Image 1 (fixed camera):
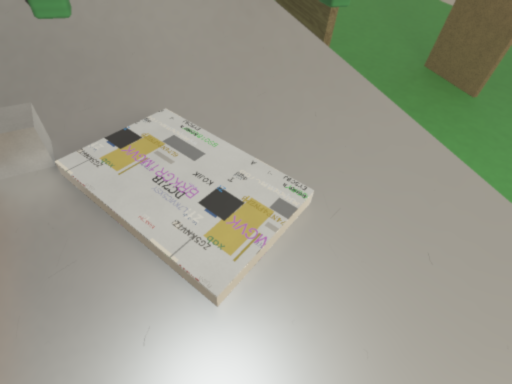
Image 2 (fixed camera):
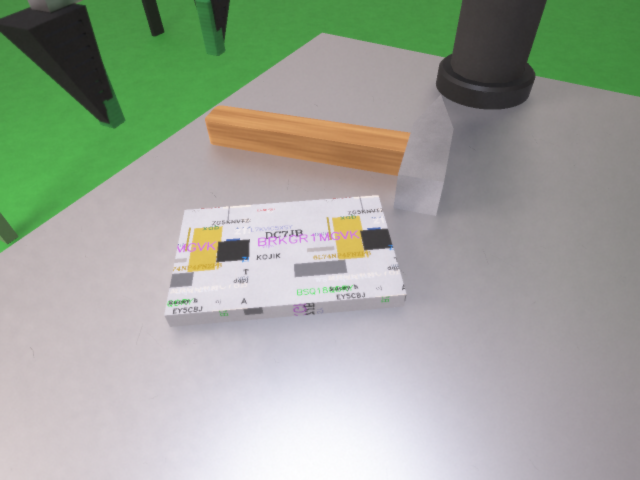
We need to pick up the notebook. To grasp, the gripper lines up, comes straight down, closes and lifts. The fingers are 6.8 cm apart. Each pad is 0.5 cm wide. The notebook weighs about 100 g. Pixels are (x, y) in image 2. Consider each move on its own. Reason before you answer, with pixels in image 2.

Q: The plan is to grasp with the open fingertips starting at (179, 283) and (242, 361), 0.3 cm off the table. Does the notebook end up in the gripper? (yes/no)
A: Way in: a finger hits the notebook at (180, 272).
Answer: no

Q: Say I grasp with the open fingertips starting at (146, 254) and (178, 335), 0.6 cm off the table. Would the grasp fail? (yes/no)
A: Way in: clear.
The fingers overlap it by 0.5 cm from their tips.
They meet a corner or a slope.
That's too steep for friction to hold.
Answer: yes
